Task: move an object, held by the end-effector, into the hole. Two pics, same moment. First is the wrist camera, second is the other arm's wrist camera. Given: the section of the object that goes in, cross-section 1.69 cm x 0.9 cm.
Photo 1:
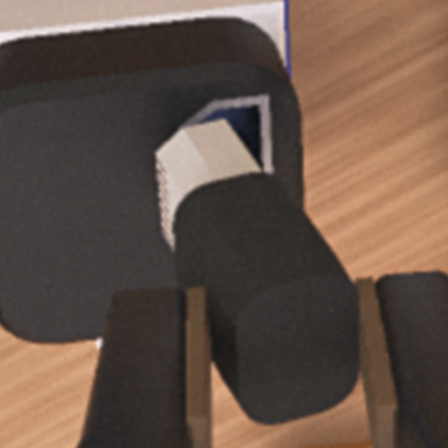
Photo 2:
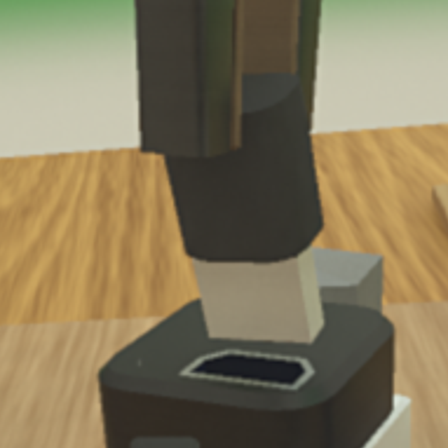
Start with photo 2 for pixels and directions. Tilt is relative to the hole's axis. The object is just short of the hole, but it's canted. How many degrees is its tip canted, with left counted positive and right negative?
-8°
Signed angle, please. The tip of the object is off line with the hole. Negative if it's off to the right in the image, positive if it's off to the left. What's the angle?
-8°
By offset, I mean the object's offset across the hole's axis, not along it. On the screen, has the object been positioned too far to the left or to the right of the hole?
It has been positioned too far to the right.
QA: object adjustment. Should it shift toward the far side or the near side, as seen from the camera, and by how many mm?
Near side, 4.0 mm
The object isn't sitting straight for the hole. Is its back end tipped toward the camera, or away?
Toward
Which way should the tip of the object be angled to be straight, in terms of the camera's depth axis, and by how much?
Toward the camera, 9°
